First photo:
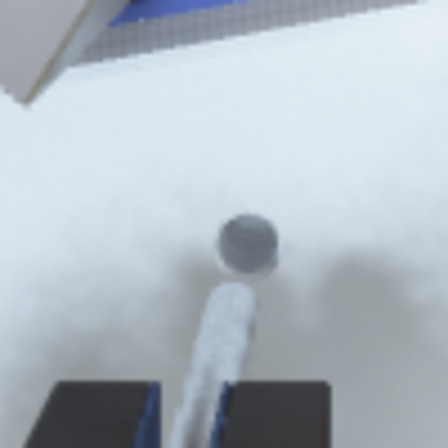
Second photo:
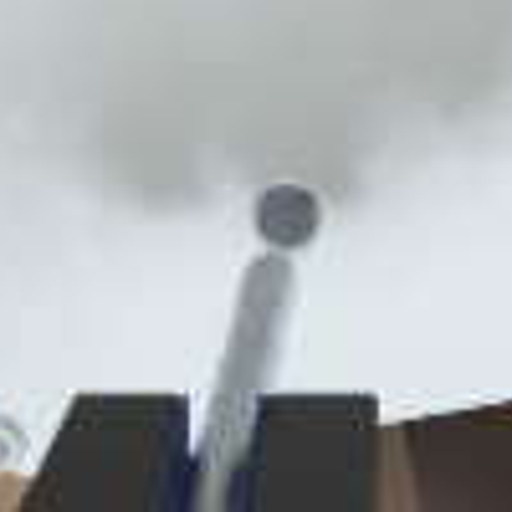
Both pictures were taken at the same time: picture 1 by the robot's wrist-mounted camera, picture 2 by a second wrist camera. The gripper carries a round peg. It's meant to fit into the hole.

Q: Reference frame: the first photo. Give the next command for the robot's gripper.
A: It's lined up and straight, so guide it straight in.
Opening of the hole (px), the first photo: [246, 246]
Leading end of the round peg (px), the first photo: [232, 309]
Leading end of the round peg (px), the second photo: [270, 281]
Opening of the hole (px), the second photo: [286, 220]
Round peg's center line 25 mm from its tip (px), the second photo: [219, 488]
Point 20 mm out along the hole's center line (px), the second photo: [252, 358]
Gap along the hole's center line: 10 mm
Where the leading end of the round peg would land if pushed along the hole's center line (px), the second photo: [286, 217]
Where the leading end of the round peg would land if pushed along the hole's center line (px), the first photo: [246, 249]

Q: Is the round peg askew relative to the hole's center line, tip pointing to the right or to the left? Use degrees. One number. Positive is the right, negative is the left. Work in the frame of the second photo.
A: 0

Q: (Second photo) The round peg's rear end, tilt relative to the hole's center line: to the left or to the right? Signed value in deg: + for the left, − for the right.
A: 0
